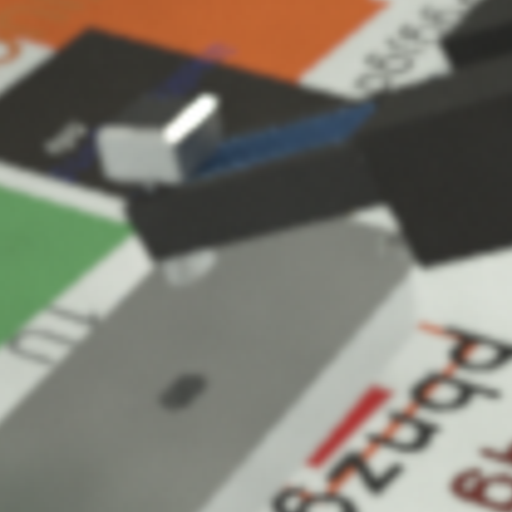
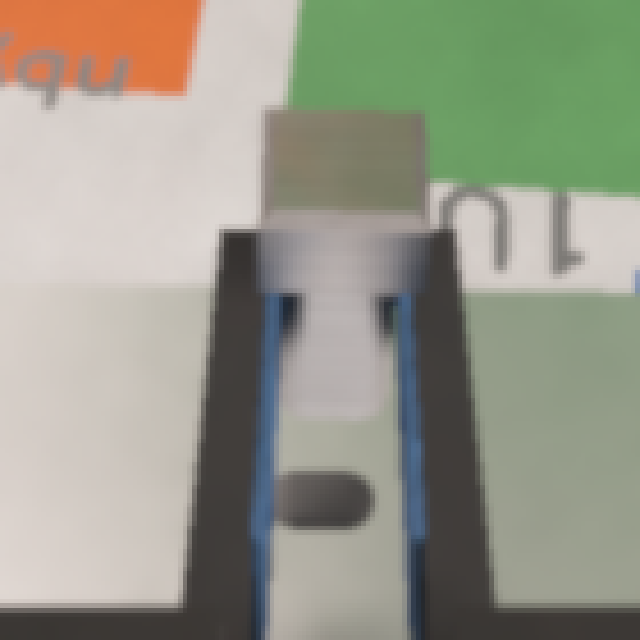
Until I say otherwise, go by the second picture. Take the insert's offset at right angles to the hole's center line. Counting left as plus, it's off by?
-1 mm
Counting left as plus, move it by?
1 mm
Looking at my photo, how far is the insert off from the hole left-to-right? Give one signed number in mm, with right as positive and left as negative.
+1 mm
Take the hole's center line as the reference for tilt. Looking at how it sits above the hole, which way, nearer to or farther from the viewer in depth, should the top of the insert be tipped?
Toward the viewer
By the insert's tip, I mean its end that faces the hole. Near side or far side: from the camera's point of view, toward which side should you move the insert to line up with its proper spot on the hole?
Far side
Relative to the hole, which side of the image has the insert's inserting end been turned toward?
Left
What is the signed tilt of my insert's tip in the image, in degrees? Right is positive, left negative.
-2°
